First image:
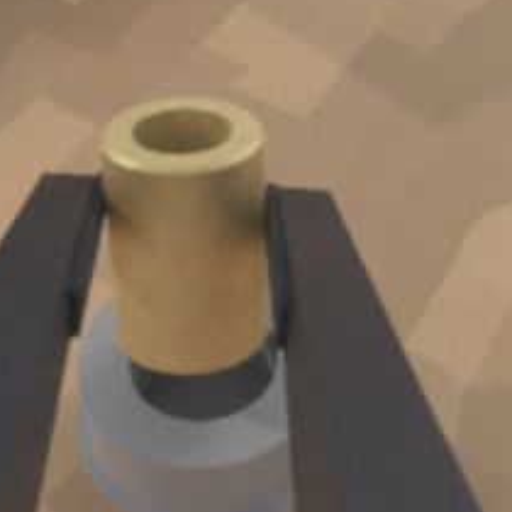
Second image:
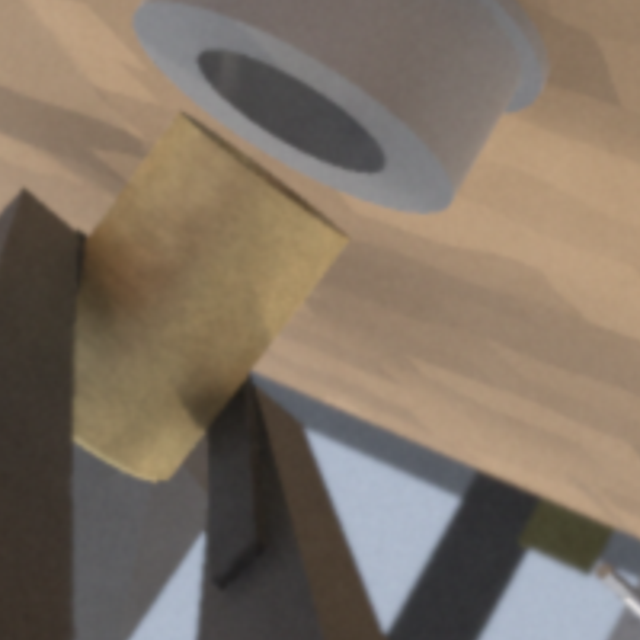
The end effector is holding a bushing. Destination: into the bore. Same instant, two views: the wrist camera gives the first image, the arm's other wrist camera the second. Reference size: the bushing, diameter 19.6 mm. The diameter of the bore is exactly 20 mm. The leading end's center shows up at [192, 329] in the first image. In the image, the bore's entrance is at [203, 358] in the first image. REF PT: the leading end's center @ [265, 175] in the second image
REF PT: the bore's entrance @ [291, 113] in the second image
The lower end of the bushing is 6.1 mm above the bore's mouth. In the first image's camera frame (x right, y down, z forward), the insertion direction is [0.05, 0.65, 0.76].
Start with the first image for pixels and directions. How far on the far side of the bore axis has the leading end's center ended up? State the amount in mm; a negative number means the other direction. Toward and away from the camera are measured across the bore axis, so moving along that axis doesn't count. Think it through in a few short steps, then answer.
The first image: leading end at [192, 329], bore at [203, 358]
The second image: leading end at [265, 175], bore at [291, 113]
Let g be the gap along the axis, d the offset away from the first image's camera, and s the offset to the right in the first image
s ≈ -0.9 mm
In the first image it looks 3.9 mm out along the axis: 0.59 g + 0.81 d = 3.9
In the second image it looks 6.0 mm out along the axis: 0.96 g + 0.28 d - 0.03 s = 6.0
Solving: g = 6.1 mm, d = 0.4 mm
Answer: +0.4
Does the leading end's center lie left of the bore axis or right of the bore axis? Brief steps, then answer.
Leading end at [192, 329], bore at [203, 358]
Gap along the axis ≈ 6.1 mm
Pushed straight in, it lands at [196, 356]
Its miss has a component of 6.9 px left
Scale that way ≈ 7.51 px/mm
Offset = 6.9 / 7.51 = 0.9 mm
Answer: left
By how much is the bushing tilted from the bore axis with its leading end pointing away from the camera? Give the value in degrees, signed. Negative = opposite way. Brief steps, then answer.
Leading end at [192, 329]
20 mm back along its center line: [185, 194]
If it were straight, that would be at [178, 227]
The difference has a component of 36.8 px away from the camera
At about 6.11 px/mm, that's 36.8 / 6.11 = 6.0 mm
Its rear end leans asin(6.0 / 20) = 17° that way, so its leading end points towards the camera
Answer: -17
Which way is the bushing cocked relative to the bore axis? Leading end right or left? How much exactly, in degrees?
left, 4 degrees
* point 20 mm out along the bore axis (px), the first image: [190, 261]
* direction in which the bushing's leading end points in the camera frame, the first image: [0.02, 0.85, 0.52]
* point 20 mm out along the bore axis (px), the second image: [181, 297]
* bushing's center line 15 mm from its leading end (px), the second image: [169, 305]
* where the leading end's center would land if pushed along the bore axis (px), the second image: [298, 119]
